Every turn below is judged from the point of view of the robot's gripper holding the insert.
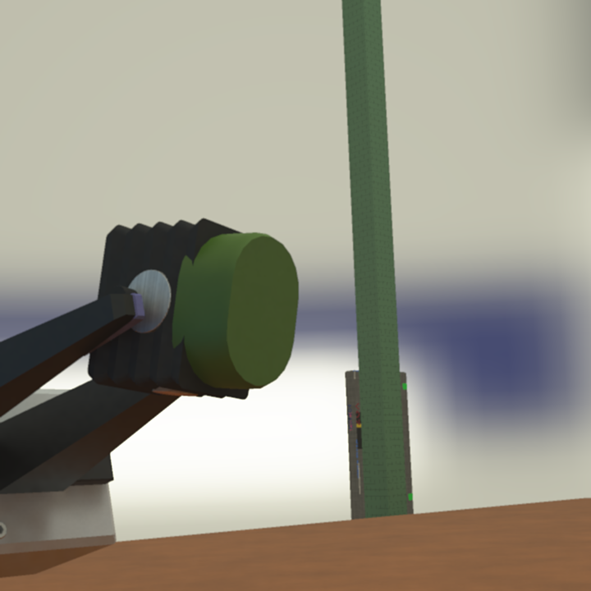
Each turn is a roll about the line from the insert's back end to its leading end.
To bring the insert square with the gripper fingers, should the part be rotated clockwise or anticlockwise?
clockwise

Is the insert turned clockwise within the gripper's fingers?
no
